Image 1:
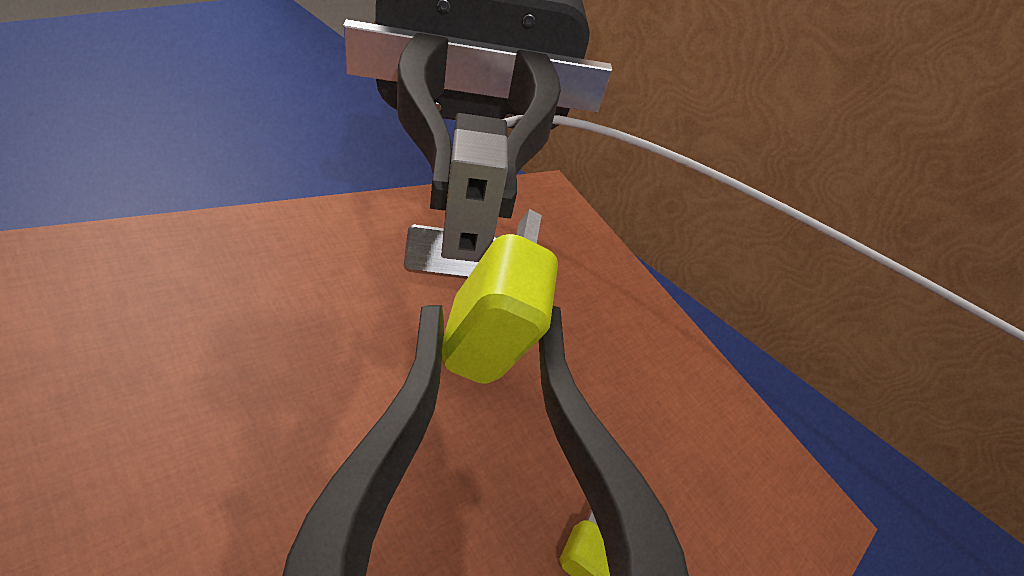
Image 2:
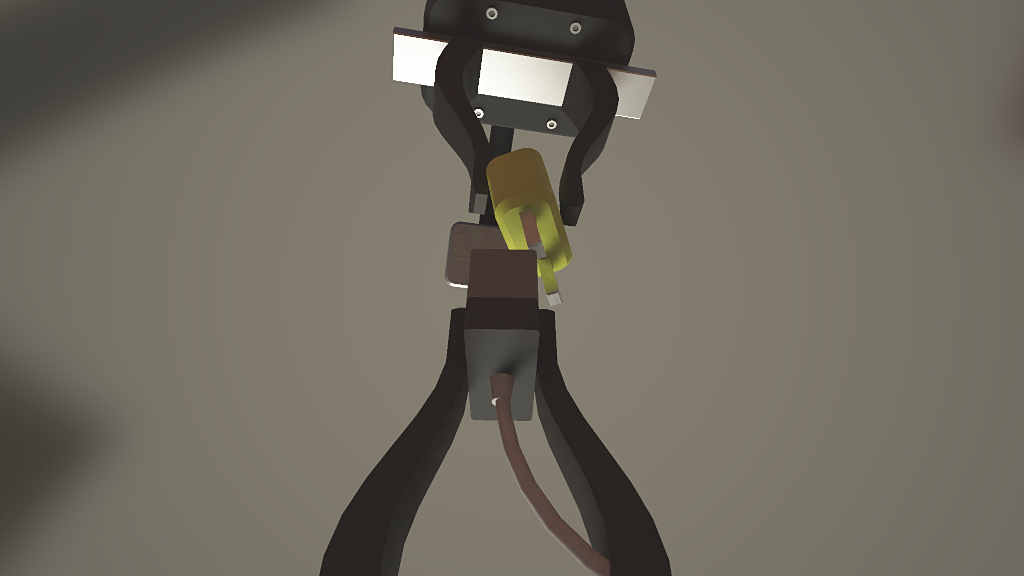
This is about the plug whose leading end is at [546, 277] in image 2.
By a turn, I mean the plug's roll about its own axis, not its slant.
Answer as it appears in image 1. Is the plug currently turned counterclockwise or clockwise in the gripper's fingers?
Clockwise
